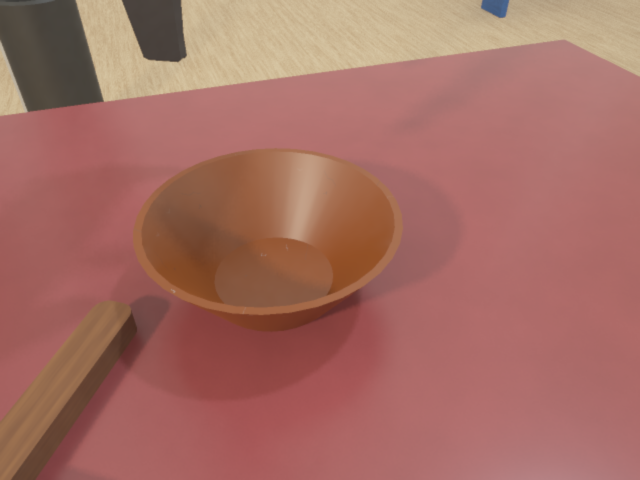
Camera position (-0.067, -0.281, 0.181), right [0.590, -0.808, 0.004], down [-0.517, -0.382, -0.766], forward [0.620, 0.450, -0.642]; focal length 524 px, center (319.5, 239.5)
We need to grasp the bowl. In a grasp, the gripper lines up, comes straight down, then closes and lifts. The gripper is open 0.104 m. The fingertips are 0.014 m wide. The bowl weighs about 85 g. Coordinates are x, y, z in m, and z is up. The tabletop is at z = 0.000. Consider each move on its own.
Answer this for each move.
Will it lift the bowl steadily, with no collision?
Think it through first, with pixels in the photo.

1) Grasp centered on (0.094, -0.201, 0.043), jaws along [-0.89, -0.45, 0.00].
Open fingertips: (378, 310) and (394, 159)
Their height above the table: 0.043 m
Way in: clear.
Between the pads: nothing. They close 0.002 m short of it.
Answer: No.

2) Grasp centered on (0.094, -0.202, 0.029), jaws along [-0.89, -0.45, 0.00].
Open fingertips: (377, 337) and (393, 182)
Their height above the table: 0.029 m
Way in: clear.
The fingers overlap it by 0.011 m from their tips.
They meet a corner or a slope.
That's too steep for friction to hold.
Answer: No.
